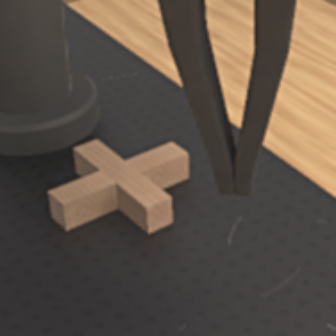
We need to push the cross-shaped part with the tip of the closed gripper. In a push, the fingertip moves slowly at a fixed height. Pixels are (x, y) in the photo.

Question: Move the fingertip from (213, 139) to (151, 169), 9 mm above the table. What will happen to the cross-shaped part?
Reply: It slides along with almost no turn.
